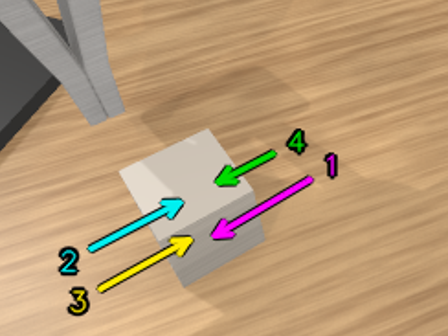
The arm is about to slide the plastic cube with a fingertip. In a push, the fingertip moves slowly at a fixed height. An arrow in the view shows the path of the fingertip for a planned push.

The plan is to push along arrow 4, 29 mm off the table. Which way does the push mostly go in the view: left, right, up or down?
left

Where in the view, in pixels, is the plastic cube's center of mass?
[195, 207]

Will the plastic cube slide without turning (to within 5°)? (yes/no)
yes
